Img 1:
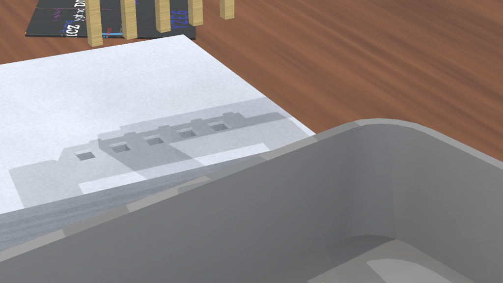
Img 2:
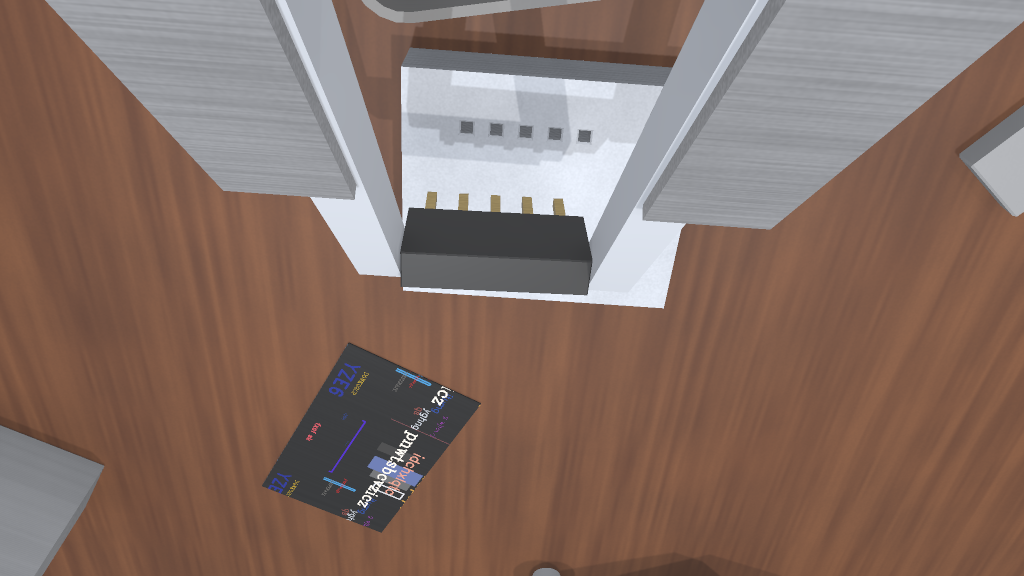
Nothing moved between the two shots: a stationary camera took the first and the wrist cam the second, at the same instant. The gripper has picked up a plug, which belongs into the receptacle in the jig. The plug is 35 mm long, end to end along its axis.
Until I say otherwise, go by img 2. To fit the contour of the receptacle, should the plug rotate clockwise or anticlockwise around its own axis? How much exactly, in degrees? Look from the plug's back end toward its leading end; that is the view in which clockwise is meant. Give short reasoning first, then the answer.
Across its leading end, its midline runs from (427, 195) to (562, 202)
Matched to the receptacle, that would run from (427, 195) to (562, 202)
So it's rolled about 0°
=> 0°
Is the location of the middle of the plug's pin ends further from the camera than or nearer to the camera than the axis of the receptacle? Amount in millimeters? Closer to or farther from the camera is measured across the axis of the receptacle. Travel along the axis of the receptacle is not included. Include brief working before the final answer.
Img 2: leading end at (495, 199), receptacle at (525, 132)
Img 1: leading end at (163, 30), receptacle at (155, 139)
Let g be the gap along the axis, d the offset away from img 2's camera, and s the offset to the right in img 2
s ≈ -7.2 mm
In img 2 it looks 16.6 mm out along the axis: 0.36 g + 0.93 d + 0.05 s = 16.6
In img 1 it looks 24.1 mm out along the axis: 0.89 g + 0.41 d - 0.2 s = 24.1
Solving: g = 20.8 mm, d = 10.2 mm
=> further, 10.2 mm
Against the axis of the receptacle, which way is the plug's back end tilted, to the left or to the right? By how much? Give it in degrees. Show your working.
Leading end at (495, 199)
30 mm back along its center line: (495, 261)
If it were straight, that would be at (490, 259)
The difference has a component of 5.5 px to the right
At about 4.52 px/mm, that's 5.5 / 4.52 = 1.2 mm
Its back end leans asin(1.2 / 30) = 2° that way, so its leading end points to the left
=> right, 2°
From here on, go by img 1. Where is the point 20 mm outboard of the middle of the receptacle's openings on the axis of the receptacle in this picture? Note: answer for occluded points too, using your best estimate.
(154, 54)
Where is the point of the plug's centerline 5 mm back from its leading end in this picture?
(162, 8)
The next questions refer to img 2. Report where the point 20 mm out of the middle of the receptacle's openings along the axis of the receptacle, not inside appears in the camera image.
(525, 162)
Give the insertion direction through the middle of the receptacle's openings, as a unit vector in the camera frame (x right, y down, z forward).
[0.02, -0.54, 0.84]
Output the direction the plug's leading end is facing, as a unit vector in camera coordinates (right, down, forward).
[-0.02, -0.56, 0.83]
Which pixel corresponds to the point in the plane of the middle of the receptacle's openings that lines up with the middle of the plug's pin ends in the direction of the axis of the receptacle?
(497, 166)
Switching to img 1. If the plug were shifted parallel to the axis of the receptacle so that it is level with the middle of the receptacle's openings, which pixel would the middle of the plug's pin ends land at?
(163, 115)
